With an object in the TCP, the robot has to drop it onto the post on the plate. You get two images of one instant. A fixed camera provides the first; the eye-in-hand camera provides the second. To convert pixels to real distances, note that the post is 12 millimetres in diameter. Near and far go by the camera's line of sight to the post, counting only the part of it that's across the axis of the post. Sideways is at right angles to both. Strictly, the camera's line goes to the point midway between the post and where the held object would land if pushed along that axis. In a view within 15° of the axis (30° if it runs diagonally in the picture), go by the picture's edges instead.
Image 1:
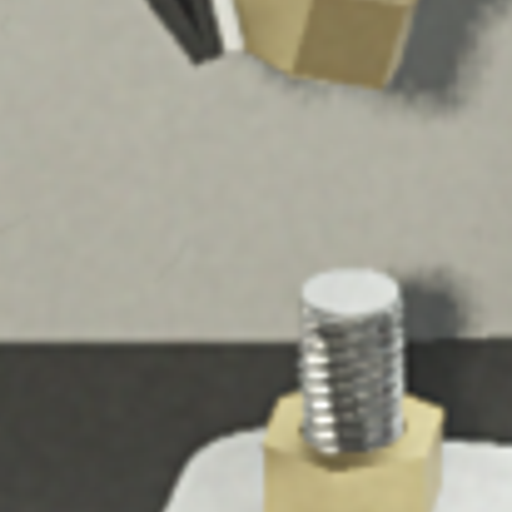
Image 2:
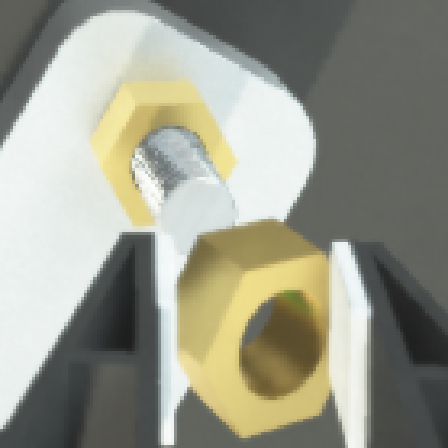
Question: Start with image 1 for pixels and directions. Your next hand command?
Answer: Tilt the object's rear end 17° left and 7° toward the camera, pivoting on its leading end. Move the object 4.1 mm right and 2.4 mm toward the camera. Then push it straight on.
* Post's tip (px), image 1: (350, 291)
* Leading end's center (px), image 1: (308, 51)
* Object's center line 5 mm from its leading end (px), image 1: (320, 10)
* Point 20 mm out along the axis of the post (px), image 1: (346, 131)
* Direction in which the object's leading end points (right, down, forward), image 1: [-0.29, 0.86, 0.41]
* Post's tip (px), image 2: (198, 218)
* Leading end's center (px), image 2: (233, 302)
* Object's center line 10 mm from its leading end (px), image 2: (282, 343)
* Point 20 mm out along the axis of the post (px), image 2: (237, 291)
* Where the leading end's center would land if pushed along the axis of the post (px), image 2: (177, 195)
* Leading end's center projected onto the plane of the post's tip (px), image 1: (314, 282)
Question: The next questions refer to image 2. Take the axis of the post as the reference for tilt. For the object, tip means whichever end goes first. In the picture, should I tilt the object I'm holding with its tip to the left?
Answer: No
